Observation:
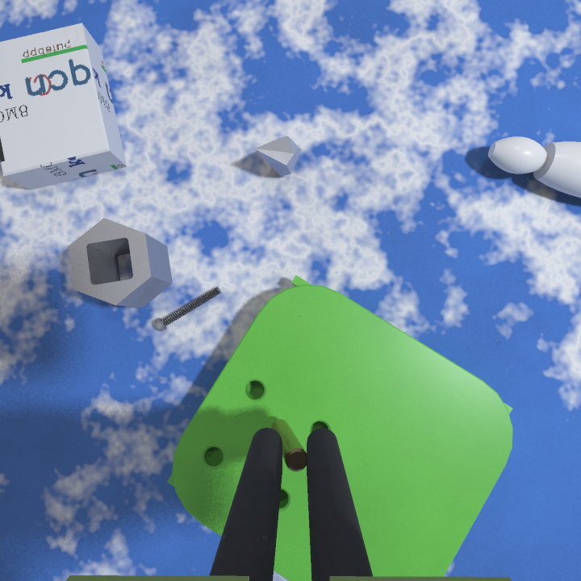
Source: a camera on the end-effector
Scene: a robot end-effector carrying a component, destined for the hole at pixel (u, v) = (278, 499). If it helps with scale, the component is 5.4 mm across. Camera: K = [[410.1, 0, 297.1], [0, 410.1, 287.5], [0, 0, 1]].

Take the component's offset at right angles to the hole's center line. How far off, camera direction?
23 mm too close to the camera.
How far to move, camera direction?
23 mm away from the camera.
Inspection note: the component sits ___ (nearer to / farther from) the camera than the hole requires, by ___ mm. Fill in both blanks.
Nearer to, 23 mm
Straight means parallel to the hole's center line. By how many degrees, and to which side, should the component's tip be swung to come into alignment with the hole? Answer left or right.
10.4 degrees, right
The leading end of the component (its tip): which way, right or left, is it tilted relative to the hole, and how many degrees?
Left, 10.4°
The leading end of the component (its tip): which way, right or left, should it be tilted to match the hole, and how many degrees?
Right, 10.4°
